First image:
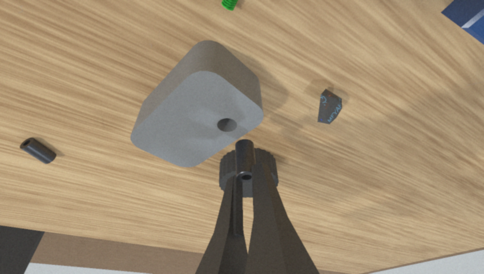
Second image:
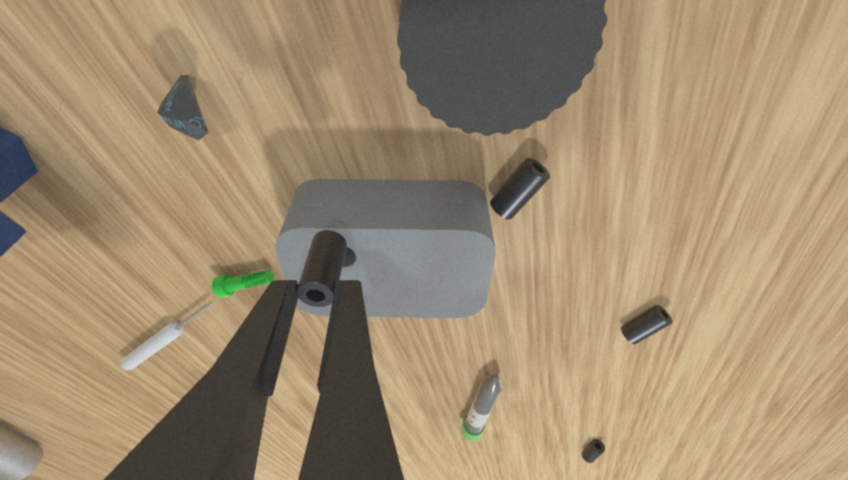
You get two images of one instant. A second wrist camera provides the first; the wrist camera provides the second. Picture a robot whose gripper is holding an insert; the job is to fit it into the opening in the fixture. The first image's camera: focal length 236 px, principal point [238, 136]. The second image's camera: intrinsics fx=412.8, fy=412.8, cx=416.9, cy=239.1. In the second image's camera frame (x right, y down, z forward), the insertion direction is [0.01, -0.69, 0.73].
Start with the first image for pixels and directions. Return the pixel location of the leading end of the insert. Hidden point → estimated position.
[244, 145]
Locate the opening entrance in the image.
[227, 125]
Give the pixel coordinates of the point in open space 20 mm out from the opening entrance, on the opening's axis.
[226, 156]
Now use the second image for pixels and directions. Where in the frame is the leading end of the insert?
[329, 243]
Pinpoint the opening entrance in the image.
[340, 256]
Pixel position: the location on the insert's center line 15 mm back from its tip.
[319, 281]
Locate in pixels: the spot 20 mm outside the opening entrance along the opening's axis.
[329, 305]
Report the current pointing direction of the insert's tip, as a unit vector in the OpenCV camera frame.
[0.03, -0.68, 0.74]
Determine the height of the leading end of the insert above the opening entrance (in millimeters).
6.7 mm
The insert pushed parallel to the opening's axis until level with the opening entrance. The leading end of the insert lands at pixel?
[333, 227]
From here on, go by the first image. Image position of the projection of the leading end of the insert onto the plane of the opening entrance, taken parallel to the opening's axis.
[244, 135]
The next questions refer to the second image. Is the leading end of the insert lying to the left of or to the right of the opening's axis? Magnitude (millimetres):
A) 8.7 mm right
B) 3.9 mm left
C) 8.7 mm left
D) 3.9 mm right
B
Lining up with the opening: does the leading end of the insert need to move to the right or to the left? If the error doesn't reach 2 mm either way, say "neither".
right
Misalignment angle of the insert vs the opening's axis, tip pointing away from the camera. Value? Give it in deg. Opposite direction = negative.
0
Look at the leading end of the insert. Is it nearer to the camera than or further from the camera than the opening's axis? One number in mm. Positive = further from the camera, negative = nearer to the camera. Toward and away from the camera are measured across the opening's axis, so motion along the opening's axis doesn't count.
-11.8
